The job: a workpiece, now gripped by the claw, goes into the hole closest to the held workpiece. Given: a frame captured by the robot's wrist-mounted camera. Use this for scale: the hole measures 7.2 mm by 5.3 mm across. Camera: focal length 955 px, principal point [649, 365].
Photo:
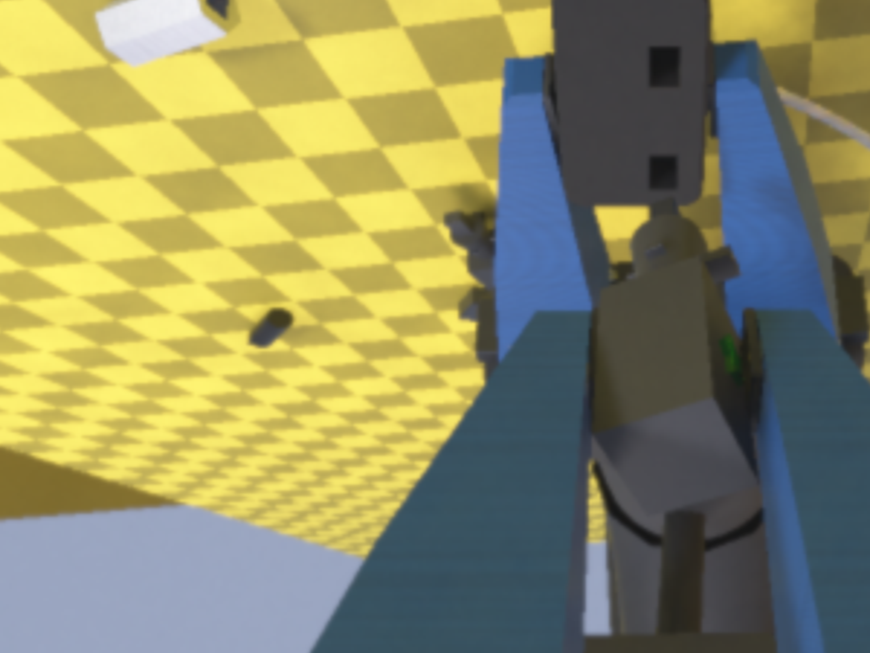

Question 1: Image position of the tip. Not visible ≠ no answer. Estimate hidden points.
[667, 214]

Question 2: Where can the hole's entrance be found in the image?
[663, 173]

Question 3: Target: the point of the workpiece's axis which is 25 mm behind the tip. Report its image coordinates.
[671, 308]

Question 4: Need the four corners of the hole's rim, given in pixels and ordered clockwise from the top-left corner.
[649, 155], [678, 155], [677, 189], [649, 190]

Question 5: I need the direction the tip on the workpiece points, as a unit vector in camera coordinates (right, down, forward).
[-0.01, -0.67, 0.74]

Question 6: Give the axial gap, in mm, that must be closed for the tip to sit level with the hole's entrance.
18.4 mm

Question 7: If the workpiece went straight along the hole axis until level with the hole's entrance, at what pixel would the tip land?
[665, 158]

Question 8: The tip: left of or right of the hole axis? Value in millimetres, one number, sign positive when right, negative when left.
0.4

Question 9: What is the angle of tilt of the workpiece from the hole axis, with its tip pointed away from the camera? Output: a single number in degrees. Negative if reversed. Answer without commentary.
0

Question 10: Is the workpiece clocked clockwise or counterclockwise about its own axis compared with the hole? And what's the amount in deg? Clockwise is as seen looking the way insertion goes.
23° counterclockwise

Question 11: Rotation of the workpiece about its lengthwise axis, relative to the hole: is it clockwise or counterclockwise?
Counterclockwise

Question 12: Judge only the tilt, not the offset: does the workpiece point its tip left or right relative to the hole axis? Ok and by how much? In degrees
0°

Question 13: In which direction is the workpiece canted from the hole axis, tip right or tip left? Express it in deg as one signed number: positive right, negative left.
0

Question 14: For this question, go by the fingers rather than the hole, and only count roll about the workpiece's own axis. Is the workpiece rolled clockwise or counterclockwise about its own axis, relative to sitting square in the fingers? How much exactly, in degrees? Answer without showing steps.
23° counterclockwise

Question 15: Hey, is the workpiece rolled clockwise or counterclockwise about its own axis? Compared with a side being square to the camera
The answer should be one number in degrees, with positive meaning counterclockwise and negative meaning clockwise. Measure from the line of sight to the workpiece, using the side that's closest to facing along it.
20

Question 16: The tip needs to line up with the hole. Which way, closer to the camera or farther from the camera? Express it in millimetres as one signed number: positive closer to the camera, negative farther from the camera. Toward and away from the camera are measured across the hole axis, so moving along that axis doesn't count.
-3.0

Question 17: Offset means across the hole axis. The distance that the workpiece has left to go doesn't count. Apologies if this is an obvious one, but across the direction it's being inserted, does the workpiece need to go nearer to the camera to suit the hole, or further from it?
further
